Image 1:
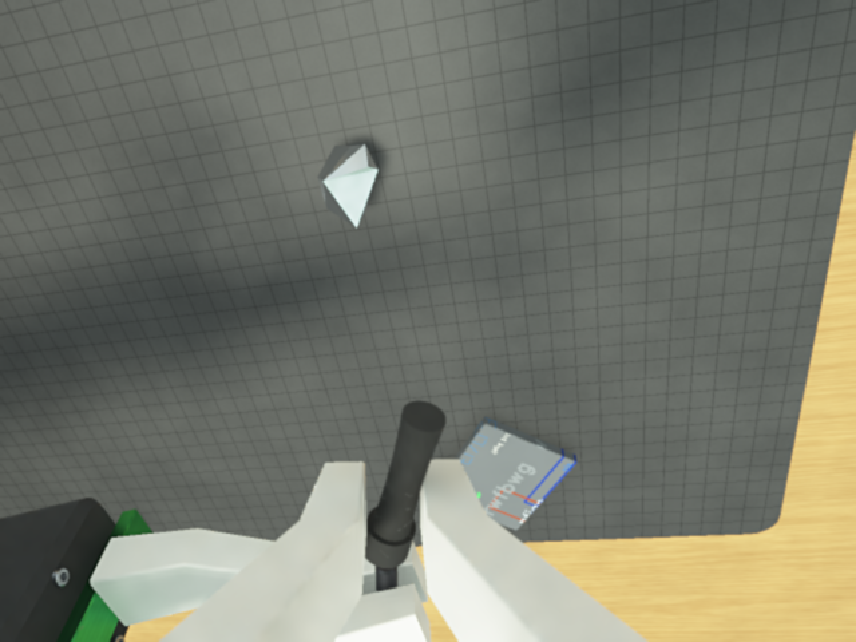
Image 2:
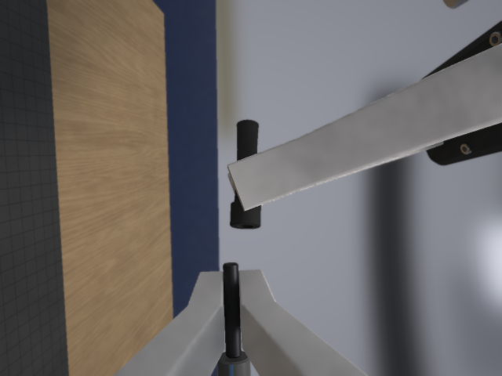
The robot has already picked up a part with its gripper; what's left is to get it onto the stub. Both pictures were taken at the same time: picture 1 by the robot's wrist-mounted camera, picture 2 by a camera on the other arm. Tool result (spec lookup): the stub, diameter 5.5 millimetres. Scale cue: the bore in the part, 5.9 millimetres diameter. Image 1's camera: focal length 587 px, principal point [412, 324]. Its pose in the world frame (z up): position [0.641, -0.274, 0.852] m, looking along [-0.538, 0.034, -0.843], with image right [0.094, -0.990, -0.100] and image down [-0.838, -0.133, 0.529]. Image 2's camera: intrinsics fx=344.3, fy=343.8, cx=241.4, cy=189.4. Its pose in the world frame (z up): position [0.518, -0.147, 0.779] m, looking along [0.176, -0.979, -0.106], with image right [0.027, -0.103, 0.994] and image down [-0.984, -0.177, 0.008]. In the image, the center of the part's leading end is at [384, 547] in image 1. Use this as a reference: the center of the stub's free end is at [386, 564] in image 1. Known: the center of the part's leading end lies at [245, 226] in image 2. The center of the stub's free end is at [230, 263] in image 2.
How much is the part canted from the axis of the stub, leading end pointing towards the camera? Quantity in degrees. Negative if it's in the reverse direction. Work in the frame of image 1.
-4.4
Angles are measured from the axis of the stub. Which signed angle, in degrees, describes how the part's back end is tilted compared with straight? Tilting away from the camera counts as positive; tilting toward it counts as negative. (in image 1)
-4.4°
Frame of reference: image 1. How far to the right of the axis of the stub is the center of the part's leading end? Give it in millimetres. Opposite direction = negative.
-0.3
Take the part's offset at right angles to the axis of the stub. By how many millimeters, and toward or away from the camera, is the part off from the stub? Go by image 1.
5.7 mm toward the camera.
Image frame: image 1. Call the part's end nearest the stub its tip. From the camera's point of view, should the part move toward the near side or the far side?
Toward the far side.
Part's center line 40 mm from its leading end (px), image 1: [424, 416]
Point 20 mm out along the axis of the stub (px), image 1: [384, 504]
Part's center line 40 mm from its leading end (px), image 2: [247, 125]
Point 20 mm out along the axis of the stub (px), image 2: [228, 206]
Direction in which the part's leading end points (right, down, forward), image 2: [-0.03, 0.96, -0.29]
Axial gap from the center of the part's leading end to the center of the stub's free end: 12.7 mm
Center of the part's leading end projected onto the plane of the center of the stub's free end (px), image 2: [246, 262]
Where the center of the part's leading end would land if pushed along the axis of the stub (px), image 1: [385, 584]
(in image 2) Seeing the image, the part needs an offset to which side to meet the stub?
The left
